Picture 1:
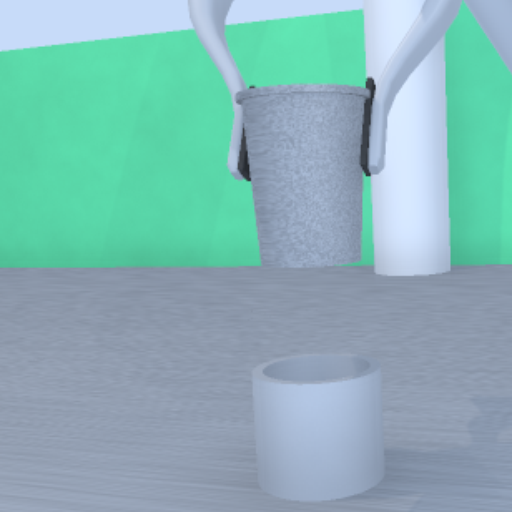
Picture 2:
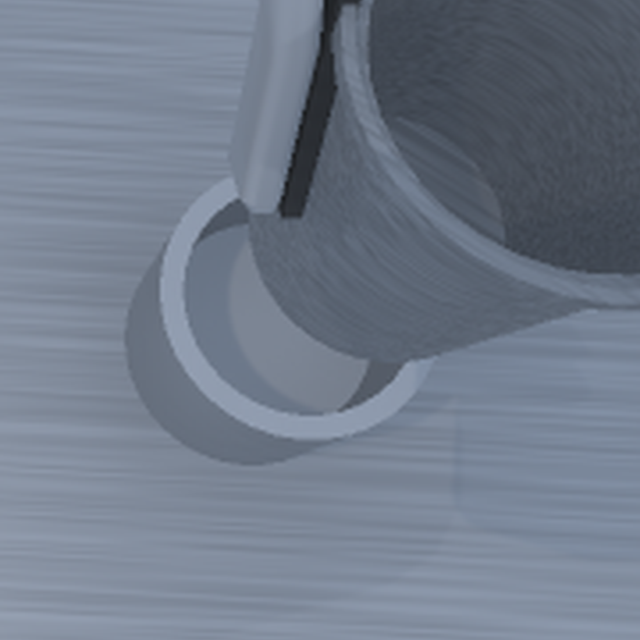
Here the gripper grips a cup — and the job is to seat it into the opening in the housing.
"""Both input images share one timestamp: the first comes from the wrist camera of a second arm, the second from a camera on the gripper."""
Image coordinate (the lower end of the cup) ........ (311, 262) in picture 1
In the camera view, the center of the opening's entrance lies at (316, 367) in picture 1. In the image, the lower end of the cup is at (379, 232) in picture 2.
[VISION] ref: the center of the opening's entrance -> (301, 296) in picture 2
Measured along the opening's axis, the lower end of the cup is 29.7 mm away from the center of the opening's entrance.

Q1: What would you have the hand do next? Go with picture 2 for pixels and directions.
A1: It's lined up and straight, so slide it straight in.
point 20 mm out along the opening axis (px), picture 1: (313, 296)
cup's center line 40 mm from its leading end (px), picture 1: (304, 115)
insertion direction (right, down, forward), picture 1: [0.04, 0.99, 0.10]
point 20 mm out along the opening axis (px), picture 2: (350, 256)
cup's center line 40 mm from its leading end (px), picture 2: (558, 85)
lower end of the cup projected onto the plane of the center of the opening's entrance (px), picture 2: (301, 296)
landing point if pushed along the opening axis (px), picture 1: (316, 367)
